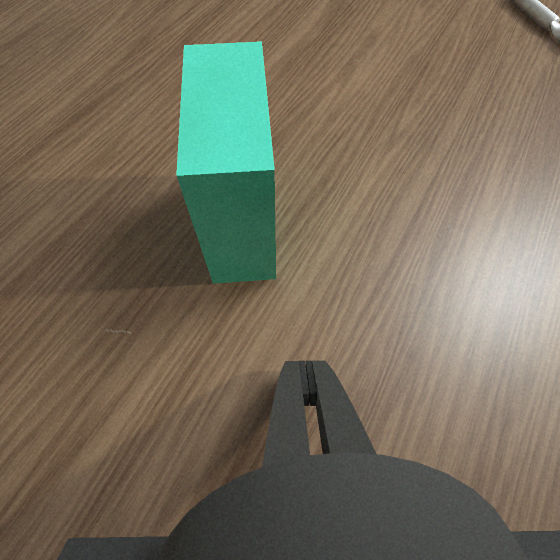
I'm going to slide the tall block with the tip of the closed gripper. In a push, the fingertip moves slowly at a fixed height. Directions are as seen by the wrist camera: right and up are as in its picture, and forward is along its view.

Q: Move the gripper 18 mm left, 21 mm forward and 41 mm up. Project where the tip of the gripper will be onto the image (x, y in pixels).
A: [258, 260]

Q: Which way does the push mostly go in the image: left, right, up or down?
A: up

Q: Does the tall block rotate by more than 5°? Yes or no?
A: No

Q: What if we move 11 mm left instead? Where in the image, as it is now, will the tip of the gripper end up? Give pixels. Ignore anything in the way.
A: [275, 366]
